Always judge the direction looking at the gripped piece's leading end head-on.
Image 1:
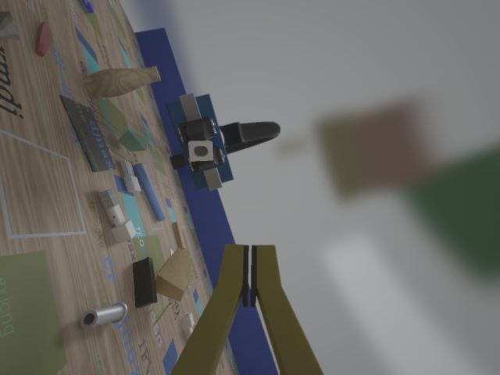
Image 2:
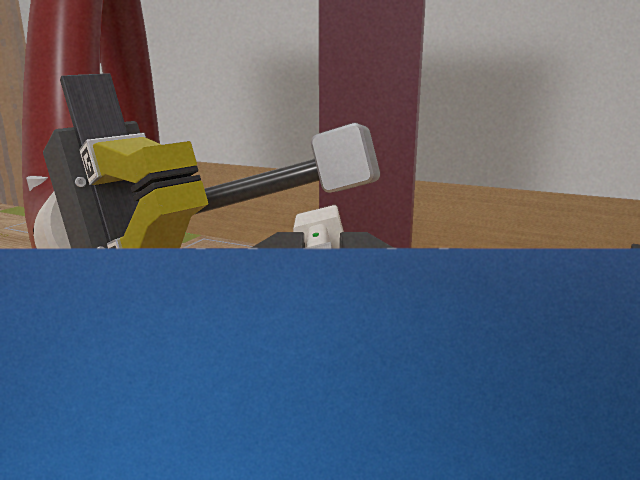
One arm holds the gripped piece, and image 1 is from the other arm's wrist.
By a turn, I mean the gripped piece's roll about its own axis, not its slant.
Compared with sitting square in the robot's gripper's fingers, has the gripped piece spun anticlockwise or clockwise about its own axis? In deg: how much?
14.3° clockwise
